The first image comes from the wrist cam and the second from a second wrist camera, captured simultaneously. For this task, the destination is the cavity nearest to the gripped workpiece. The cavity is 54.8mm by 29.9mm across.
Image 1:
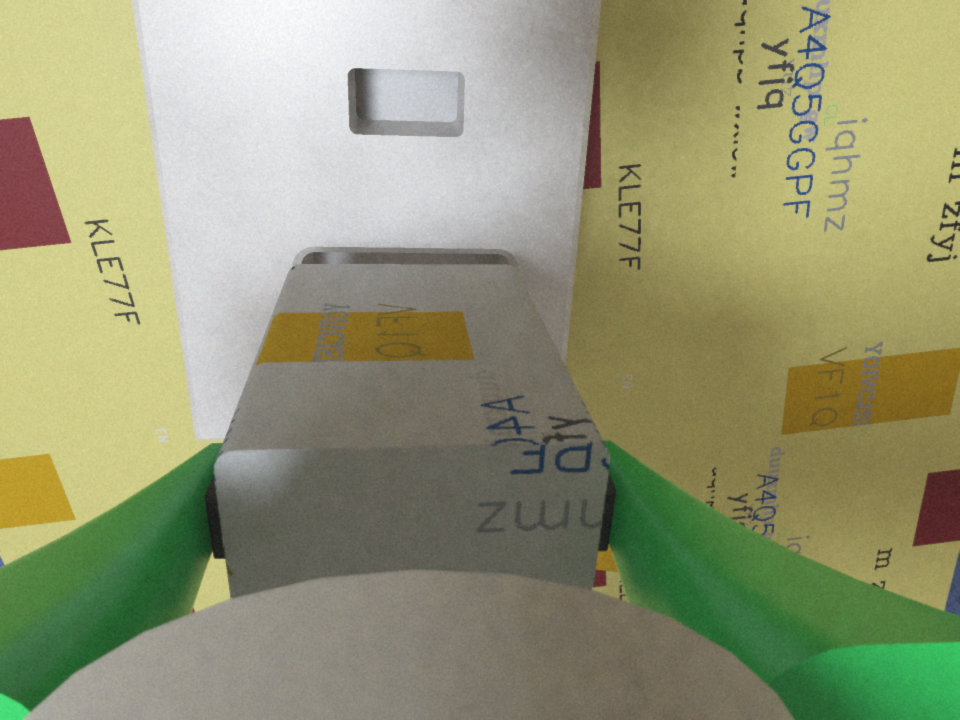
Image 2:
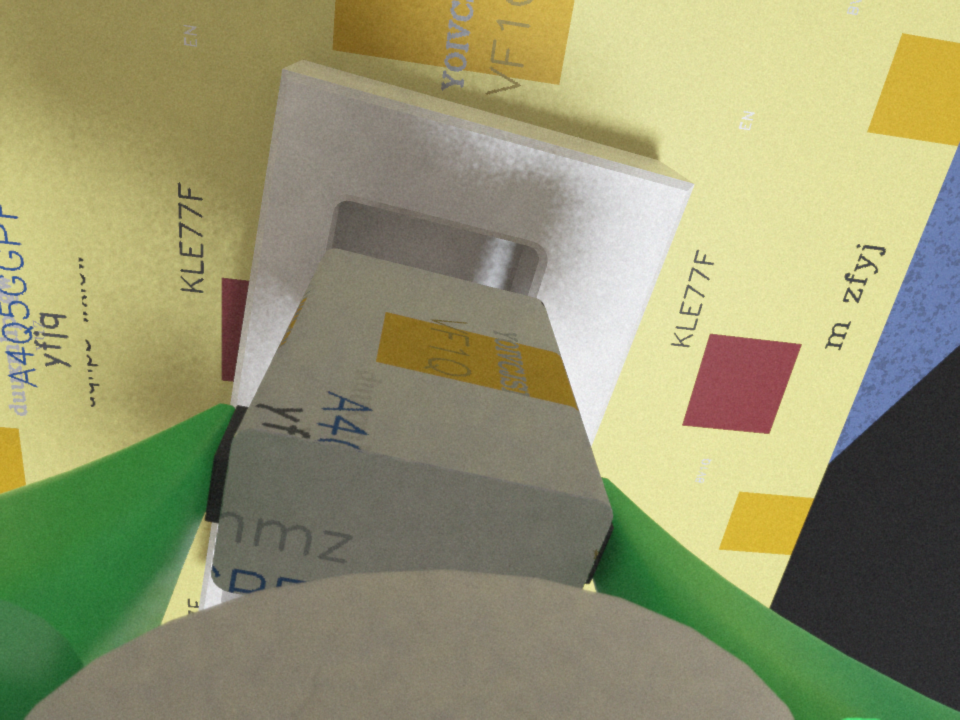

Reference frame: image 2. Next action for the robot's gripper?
Move the gripped workpiece 0.0009 m right and 0.0049 m to the near side. Then push it straight in.
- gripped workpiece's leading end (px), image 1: x=405, y=321
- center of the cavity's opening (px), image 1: x=407, y=309
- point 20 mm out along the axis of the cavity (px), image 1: x=407, y=339
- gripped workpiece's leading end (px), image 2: x=424, y=328
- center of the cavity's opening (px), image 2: x=428, y=279
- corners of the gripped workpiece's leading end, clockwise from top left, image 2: x=324, y=245, x=549, y=300, x=514, y=403, x=303, y=355
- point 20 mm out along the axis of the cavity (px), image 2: x=428, y=307
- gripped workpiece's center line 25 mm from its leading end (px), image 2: x=421, y=375
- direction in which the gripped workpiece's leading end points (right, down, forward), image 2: [-0.04, -0.43, 0.90]
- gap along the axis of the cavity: 0.0210 m
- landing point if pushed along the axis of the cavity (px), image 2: x=424, y=297
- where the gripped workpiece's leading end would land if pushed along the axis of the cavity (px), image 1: x=405, y=291
